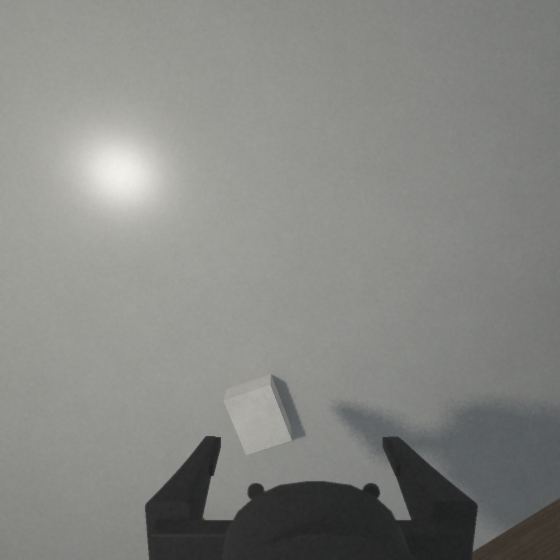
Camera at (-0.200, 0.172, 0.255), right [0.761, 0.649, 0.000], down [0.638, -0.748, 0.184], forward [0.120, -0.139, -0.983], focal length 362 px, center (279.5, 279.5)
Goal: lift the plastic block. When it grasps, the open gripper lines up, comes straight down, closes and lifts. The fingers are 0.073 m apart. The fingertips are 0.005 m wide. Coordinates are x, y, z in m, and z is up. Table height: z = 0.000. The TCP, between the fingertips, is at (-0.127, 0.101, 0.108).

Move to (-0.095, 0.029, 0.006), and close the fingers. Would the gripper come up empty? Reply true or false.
true
